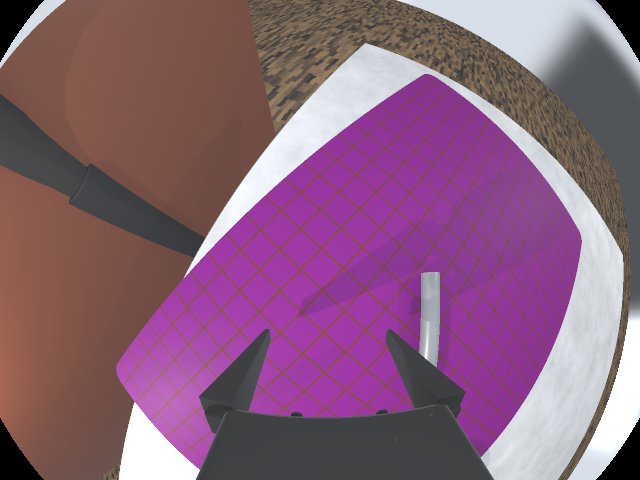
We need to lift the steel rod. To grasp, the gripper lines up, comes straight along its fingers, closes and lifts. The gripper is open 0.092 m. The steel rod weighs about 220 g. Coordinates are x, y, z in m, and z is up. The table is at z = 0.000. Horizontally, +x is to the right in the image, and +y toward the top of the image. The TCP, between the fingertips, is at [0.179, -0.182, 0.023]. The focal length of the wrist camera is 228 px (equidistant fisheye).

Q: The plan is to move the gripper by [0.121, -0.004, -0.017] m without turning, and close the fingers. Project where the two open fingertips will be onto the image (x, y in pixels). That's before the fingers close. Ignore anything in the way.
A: [410, 332] and [486, 321]

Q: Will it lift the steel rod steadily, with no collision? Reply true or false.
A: true
